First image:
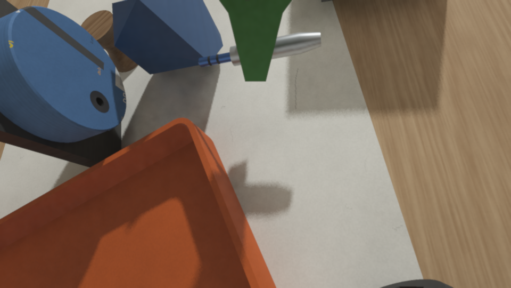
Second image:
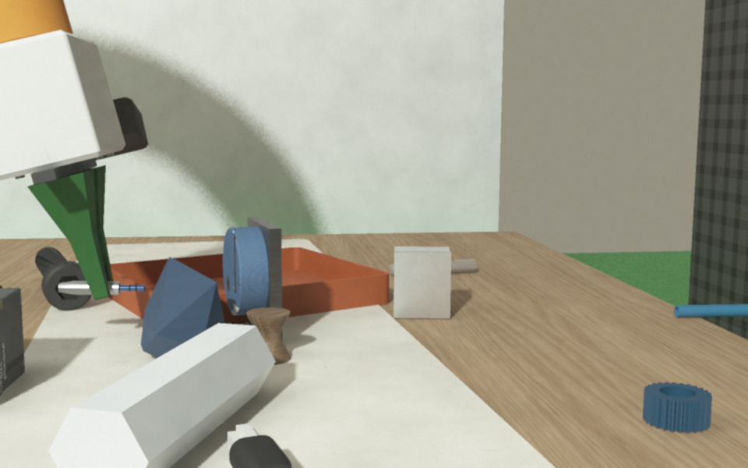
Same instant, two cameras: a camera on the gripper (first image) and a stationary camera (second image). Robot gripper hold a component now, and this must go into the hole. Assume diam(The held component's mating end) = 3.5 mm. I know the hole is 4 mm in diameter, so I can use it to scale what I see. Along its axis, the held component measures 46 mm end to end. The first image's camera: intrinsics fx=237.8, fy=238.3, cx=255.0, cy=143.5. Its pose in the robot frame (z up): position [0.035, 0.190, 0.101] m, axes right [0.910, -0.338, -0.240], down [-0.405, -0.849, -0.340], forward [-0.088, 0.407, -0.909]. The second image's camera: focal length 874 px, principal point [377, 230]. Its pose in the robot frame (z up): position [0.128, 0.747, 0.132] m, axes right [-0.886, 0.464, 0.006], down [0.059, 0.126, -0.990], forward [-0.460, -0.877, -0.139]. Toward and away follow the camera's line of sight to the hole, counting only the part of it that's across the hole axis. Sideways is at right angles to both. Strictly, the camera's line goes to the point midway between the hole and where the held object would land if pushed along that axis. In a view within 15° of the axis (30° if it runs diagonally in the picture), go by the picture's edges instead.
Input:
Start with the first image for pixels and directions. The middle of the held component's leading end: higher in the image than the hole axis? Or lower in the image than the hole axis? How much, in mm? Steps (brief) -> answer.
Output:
Tip at [199, 62], hole at [99, 101]
Gap along the axis ≈ 46.5 mm
Pushed straight in, it lands at [98, 101]
Its miss has a component of 1.0 px up in the image
Scale that way ≈ 2.6 px/mm
Offset = 1.0 / 2.6 = 0.4 mm
Final answer: higher, 0.4 mm
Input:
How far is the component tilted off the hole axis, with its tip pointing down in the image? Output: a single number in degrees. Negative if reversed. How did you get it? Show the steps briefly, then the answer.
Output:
Tip at [199, 62]
30 mm back along its center line: [274, 48]
If it were straight, that would be at [272, 35]
The difference has a component of 12.6 px down in the image
At about 2.9 px/mm, that's 12.6 / 2.9 = 4.3 mm
Its tail end leans asin(4.3 / 30) = 8° that way, so its tip points up in the image
Final answer: -8
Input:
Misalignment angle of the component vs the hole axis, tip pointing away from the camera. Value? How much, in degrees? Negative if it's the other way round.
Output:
11
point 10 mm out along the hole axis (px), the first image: [120, 94]
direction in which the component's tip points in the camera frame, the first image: [-0.96, 0.09, 0.25]
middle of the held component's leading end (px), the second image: [145, 288]
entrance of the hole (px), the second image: [228, 283]
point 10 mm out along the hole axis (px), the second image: [210, 284]
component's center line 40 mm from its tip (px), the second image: [70, 287]
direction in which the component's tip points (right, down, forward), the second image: [0.99, 0.01, 0.13]
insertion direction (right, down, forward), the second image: [0.94, -0.04, 0.35]
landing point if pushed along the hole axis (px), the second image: [228, 282]
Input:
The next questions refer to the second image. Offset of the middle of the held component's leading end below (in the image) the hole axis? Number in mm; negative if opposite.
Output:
-0.5
